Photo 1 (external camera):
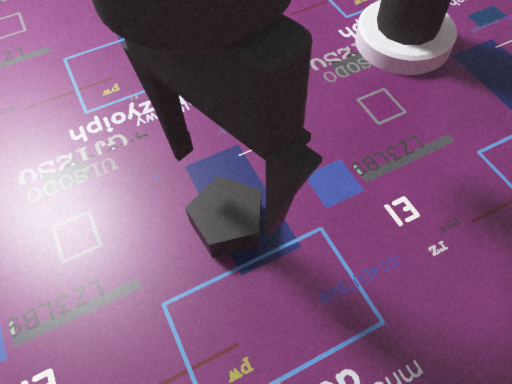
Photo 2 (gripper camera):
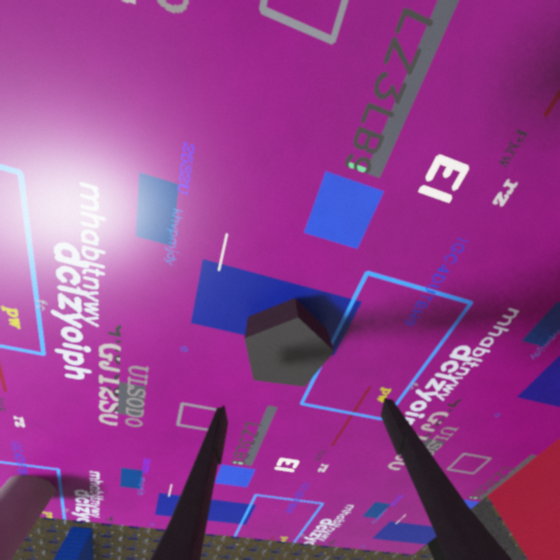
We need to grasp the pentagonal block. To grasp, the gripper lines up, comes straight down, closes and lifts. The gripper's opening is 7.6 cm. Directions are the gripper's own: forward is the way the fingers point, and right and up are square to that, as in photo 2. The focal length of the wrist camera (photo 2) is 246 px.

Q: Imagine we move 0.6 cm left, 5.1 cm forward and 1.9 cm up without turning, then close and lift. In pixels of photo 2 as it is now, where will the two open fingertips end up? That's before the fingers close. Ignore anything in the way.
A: [227, 321] and [345, 316]

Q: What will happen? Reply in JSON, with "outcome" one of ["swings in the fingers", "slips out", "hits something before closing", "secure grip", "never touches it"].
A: {"outcome": "secure grip"}

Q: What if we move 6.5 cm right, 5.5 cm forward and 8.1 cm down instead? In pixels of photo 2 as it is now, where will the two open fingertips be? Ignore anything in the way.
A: [328, 413] and [419, 409]

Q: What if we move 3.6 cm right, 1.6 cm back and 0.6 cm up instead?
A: [303, 435] and [483, 426]
